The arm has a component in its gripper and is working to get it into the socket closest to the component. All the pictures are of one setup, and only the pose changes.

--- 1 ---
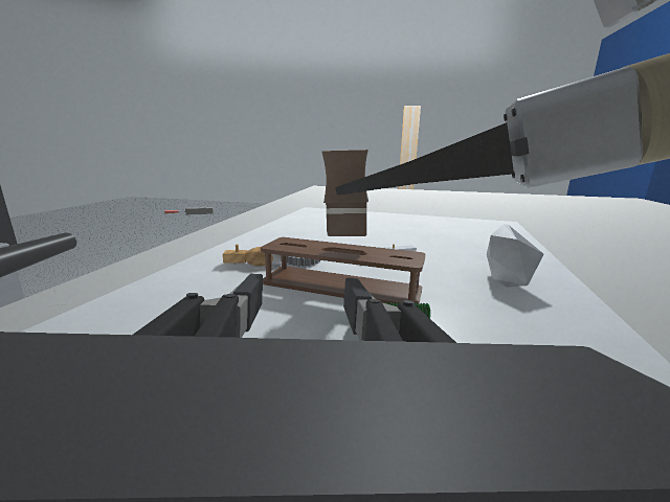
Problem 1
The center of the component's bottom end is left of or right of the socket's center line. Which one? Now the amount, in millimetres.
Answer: 1.6 mm right
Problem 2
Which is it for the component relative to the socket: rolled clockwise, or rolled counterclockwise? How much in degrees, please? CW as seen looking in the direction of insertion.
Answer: 14 degrees counterclockwise
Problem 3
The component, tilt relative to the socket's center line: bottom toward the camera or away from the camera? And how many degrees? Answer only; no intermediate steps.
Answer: 0 degrees

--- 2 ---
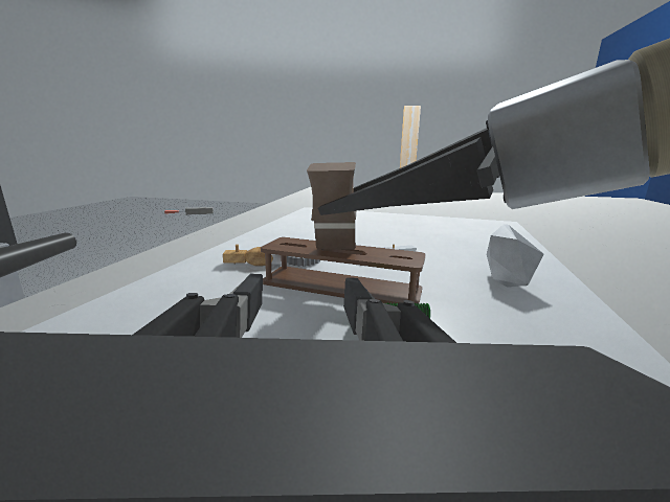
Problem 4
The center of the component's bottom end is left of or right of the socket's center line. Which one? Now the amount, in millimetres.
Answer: 7.0 mm left
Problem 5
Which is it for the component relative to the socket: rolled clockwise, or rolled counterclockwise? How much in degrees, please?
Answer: 14 degrees counterclockwise
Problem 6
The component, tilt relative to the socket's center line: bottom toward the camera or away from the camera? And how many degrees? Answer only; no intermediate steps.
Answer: 11 degrees away

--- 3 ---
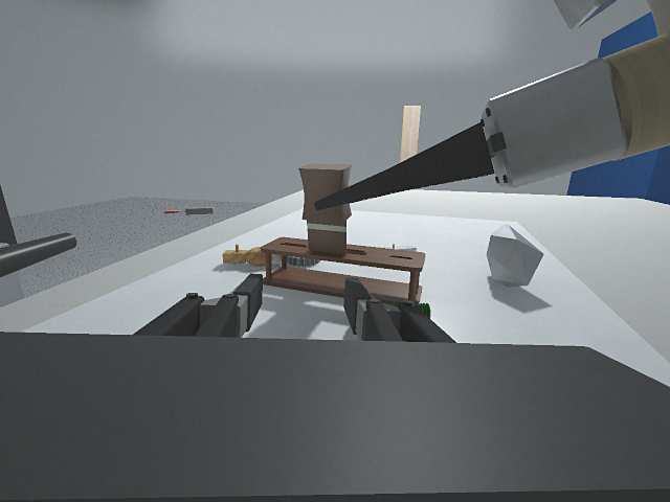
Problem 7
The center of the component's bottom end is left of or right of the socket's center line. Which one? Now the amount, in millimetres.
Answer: 13.0 mm left
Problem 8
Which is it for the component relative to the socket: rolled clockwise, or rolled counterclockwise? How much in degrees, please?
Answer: 0 degrees
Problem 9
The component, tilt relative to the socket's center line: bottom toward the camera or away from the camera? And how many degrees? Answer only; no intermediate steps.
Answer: 6 degrees away

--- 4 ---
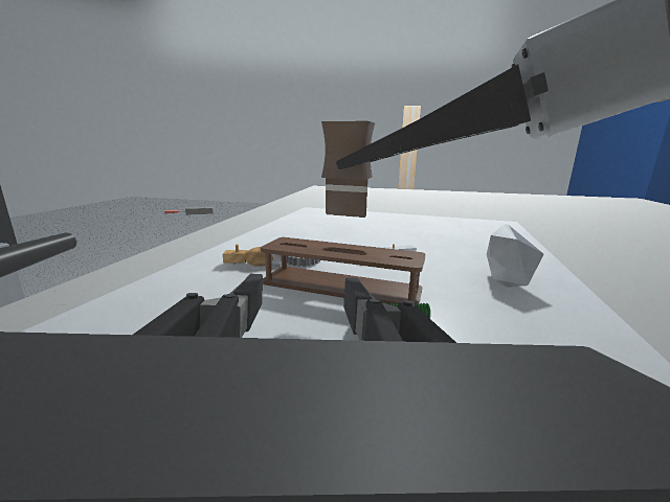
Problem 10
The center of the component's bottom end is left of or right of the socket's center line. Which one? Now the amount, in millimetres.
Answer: 0.6 mm right
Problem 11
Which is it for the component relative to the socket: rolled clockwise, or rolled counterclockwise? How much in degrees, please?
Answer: 0 degrees
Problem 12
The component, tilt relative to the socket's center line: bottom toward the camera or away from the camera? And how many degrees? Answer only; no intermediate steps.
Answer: 0 degrees
